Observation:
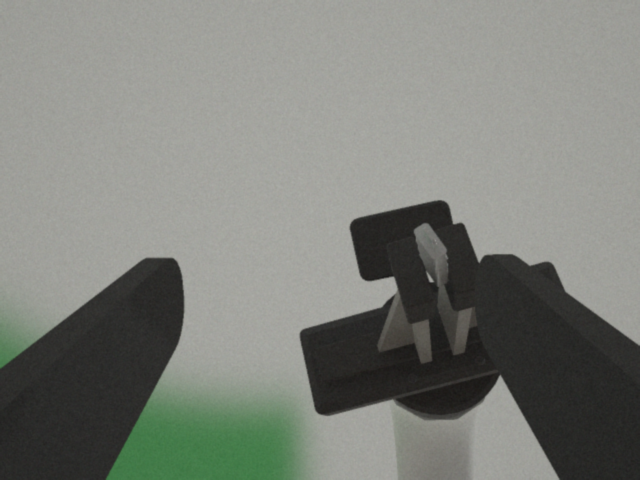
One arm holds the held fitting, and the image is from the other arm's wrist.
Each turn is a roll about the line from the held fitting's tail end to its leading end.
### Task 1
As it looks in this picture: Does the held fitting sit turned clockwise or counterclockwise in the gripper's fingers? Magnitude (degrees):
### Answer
16 degrees counterclockwise
